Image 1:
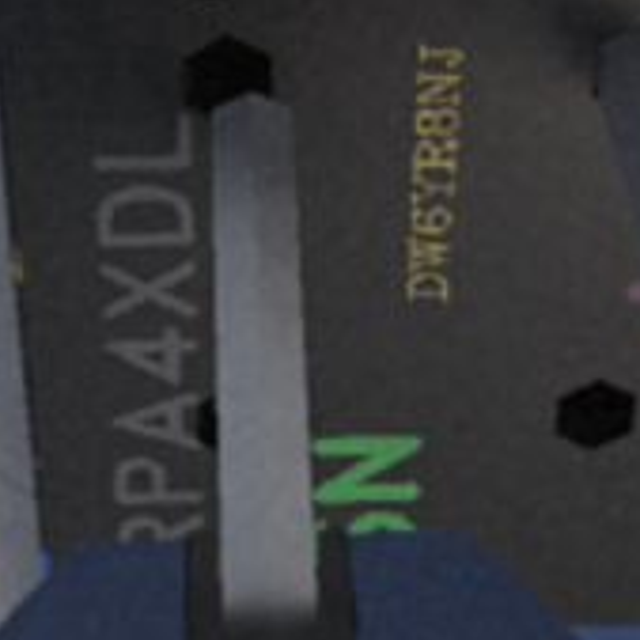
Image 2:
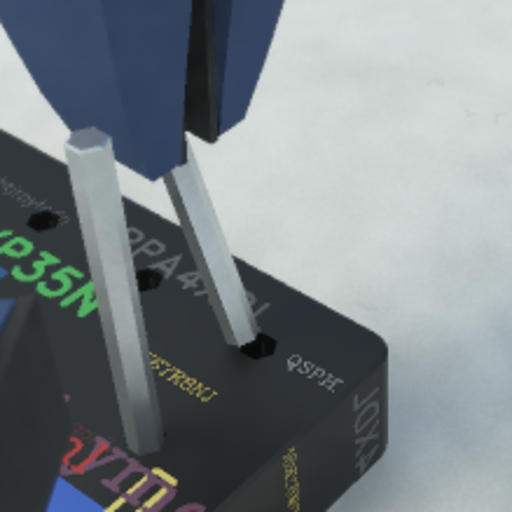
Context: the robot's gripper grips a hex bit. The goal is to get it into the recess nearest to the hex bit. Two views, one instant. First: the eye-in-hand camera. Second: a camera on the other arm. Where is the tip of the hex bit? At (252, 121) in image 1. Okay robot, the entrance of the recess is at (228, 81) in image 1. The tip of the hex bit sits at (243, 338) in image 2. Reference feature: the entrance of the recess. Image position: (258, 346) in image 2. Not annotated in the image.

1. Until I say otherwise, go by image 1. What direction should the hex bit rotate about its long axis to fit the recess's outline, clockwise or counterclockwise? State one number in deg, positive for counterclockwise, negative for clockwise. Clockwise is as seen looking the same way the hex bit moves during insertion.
-1
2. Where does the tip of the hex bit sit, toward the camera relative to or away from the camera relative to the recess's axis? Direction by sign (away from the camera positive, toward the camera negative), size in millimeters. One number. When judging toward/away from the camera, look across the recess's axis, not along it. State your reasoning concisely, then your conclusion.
Image 1: tip at (252, 121), recess at (228, 81)
Image 2: tip at (243, 338), recess at (258, 346)
Let g be the gap along the axis, d the offset away from image 1's camera, and s the offset to the right in image 1
s ≈ 1.4 mm
In image 1 it looks 2.4 mm out along the axis: 0.45 g + 0.89 d - 0.01 s = 2.4
In image 2 it looks 1.5 mm out along the axis: 0.71 g + 0.5 d - 0.49 s = 1.5
Solving: g = 1.8 mm, d = 1.8 mm
Answer: 1.8
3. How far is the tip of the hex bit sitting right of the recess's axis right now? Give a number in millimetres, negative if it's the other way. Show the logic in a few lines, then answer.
Tip at (252, 121), recess at (228, 81)
Gap along the axis ≈ 1.7 mm
Pushed straight in, it lands at (251, 108)
Its miss has a component of 22.3 px right
Scale that way ≈ 16.4 px/mm
Offset = 22.3 / 16.4 = 1.4 mm
Answer: 1.4
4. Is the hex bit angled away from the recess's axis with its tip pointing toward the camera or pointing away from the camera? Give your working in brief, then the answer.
If it were straight, the hex bit would be seen about 28° from end-on
It's seen about 46° from end-on
Its back end leans 46 - 28 = 18° away from the camera, so its tip points toward the camera
Answer: toward
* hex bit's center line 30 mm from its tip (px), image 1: (267, 539)
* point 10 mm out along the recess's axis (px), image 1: (229, 162)
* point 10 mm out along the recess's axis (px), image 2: (254, 299)
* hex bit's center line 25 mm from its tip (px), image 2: (190, 199)
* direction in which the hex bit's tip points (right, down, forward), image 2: [0.25, 0.82, 0.51]
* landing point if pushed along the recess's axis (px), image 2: (244, 346)
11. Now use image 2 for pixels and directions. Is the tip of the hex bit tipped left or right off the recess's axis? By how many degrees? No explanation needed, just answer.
right, 13°
